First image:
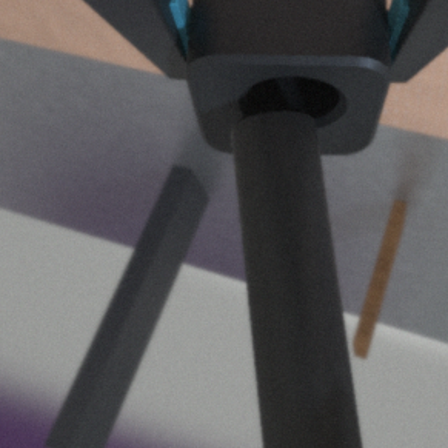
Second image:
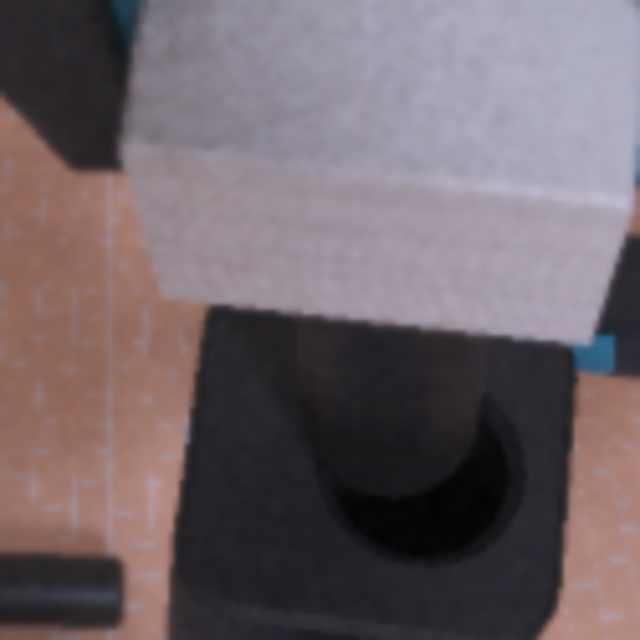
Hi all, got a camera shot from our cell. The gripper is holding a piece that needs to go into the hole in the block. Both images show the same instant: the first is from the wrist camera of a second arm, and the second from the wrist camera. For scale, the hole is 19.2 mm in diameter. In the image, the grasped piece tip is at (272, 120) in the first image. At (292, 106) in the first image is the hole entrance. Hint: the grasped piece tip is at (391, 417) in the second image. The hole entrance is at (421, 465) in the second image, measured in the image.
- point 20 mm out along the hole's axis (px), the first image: (292, 196)
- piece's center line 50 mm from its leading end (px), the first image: (302, 365)
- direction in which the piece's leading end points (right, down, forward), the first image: [-0.12, -0.95, 0.28]
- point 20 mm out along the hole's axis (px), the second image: (450, 386)
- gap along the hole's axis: 1.3 mm
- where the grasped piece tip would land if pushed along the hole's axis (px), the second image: (389, 422)
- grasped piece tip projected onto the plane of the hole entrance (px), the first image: (272, 114)
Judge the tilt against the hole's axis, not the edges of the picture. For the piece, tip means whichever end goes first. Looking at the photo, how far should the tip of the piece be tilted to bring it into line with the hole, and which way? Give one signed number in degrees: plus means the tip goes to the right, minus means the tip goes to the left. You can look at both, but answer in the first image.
7.7°
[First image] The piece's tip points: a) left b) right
a
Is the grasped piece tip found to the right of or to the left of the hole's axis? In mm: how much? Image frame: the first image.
left, 4.2 mm
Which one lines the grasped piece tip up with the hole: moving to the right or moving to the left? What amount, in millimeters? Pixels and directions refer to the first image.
right, 4.2 mm
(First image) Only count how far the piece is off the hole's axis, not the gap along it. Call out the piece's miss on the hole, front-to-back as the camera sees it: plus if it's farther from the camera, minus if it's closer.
+3.8 mm
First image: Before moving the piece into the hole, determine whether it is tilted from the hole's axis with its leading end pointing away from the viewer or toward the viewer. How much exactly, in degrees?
toward, 5.8°
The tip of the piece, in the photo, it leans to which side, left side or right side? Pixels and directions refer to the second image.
right
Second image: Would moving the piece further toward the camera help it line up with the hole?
Yes
